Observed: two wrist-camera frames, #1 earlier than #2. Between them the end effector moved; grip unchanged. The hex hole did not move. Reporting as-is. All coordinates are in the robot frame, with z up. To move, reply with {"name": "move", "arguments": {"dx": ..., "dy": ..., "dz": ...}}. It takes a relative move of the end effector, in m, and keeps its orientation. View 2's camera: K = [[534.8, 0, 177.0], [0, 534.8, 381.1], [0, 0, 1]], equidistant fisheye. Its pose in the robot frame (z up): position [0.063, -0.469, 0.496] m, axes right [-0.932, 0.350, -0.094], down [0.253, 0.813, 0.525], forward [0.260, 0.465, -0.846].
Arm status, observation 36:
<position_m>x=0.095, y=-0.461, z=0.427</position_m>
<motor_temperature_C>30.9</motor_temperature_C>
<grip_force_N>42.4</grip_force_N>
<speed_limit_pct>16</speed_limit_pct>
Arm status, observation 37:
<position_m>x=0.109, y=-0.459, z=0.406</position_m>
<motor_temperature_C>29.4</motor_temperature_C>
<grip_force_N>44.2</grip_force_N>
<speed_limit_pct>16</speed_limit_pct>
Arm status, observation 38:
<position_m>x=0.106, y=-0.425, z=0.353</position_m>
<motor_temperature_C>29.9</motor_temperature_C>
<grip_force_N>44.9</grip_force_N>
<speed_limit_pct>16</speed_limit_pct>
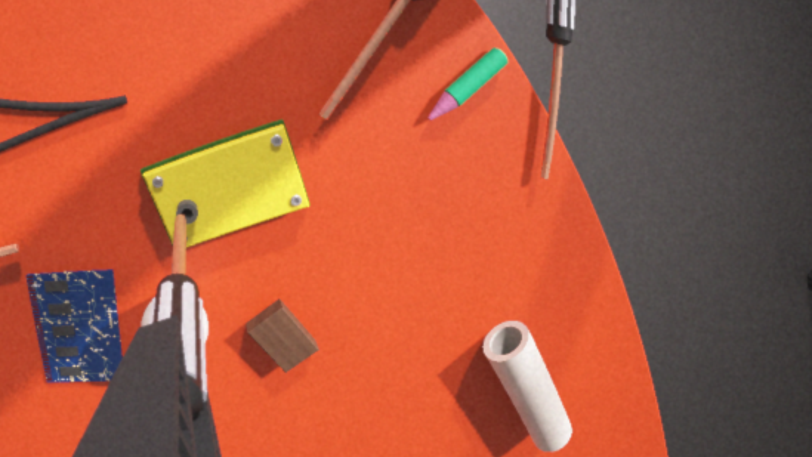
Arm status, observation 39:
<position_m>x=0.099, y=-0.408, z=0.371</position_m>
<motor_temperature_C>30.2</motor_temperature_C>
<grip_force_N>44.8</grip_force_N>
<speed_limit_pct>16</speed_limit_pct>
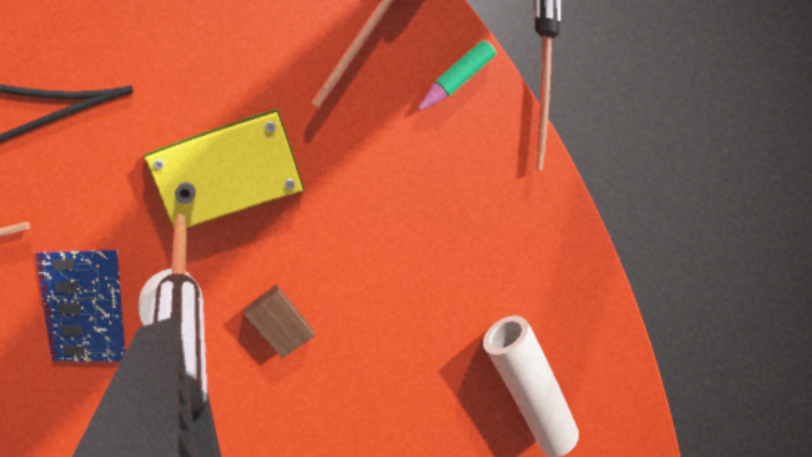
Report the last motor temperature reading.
30.2 C
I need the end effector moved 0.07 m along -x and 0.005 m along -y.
{"name": "move", "arguments": {"dx": -0.070, "dy": -0.005, "dz": 0.000}}
